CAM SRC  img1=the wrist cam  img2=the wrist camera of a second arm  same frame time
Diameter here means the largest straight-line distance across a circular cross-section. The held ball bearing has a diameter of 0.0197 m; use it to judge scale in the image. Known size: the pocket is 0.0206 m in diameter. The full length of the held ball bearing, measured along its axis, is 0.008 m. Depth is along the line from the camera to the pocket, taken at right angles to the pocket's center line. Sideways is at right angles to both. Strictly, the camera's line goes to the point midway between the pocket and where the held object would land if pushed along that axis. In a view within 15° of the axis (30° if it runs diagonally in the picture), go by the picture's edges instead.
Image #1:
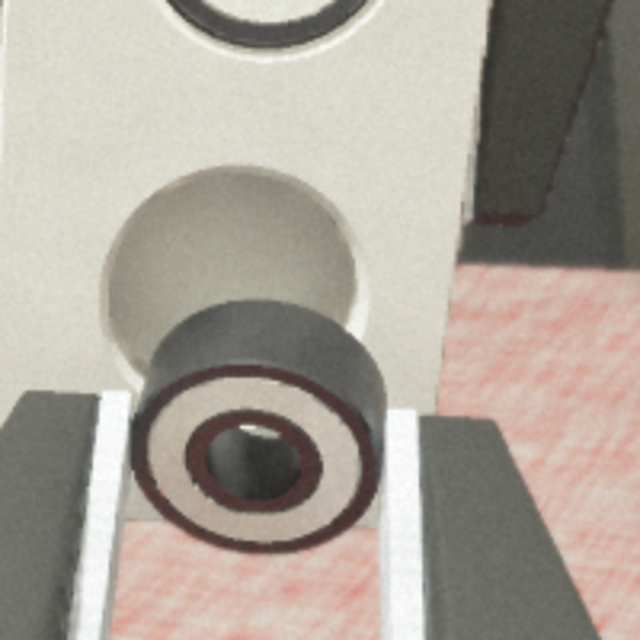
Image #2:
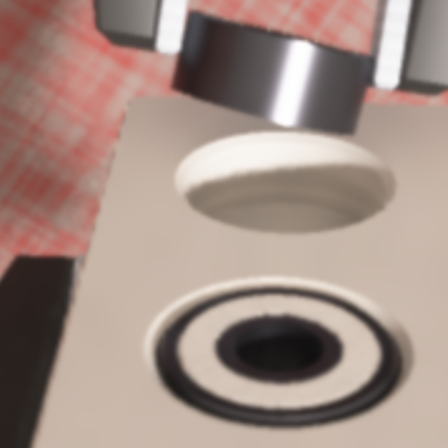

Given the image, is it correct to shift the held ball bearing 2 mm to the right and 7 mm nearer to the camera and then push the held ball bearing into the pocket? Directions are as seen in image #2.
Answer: Not yet. Swing the held ball bearing's tail end 12.6° to the left and 20.0° nearer to the camera, pivoting on its leading end. Then make that move, and slide it straight in.
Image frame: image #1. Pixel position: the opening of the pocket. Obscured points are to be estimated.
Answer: x=235, y=300
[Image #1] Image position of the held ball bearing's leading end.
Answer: x=265, y=400
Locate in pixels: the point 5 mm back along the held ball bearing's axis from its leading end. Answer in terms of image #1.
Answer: x=258, y=439
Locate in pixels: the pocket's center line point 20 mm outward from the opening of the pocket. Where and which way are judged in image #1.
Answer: x=268, y=377
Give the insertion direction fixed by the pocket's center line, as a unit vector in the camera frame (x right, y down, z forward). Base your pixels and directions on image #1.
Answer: [-0.13, -0.35, 0.93]
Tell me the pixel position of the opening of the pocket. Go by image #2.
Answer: x=285, y=179
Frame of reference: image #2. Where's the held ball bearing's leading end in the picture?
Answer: x=263, y=110
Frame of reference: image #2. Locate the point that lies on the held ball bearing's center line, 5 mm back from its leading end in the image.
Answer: x=275, y=62
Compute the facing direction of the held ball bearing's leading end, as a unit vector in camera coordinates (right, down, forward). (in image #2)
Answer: [-0.24, 0.94, 0.22]
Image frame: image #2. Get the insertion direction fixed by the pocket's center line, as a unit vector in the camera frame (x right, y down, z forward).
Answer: [-0.02, 0.84, 0.54]
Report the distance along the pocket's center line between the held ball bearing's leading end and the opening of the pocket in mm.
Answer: 4 mm
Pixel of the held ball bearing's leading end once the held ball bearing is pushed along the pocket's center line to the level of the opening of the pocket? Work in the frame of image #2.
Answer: x=262, y=148
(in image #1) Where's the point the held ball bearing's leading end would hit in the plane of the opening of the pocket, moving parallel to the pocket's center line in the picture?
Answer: x=258, y=383
